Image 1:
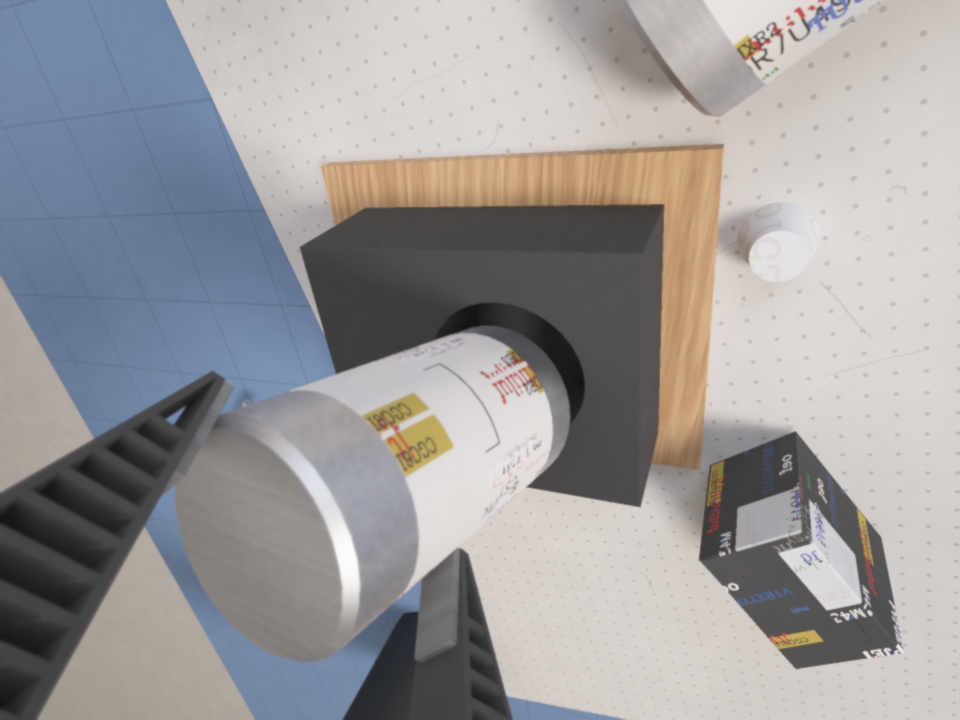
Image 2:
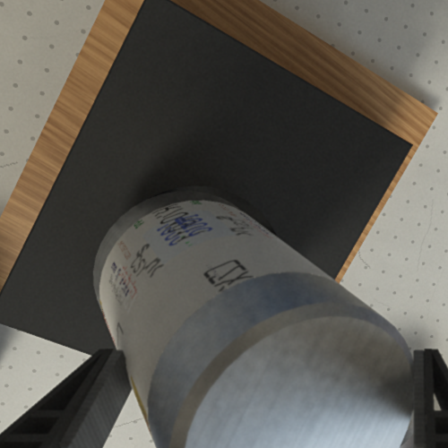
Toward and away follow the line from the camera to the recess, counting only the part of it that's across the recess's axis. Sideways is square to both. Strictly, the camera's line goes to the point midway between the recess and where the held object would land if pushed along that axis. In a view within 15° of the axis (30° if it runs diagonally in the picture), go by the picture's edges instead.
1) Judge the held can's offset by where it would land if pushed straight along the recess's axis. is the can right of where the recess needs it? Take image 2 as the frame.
no
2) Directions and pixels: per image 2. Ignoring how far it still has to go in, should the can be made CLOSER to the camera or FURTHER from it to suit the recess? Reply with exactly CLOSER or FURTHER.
FURTHER
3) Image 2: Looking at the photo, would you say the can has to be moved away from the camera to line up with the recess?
Yes
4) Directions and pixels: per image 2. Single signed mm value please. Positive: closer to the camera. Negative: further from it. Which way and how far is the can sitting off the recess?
1.0
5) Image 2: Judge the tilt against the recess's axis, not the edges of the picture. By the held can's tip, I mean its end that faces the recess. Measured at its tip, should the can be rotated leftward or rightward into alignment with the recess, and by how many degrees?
Rightward, 18°
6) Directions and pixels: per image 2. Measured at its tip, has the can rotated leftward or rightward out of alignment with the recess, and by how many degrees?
Leftward, 18°
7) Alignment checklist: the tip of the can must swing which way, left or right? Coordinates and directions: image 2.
right
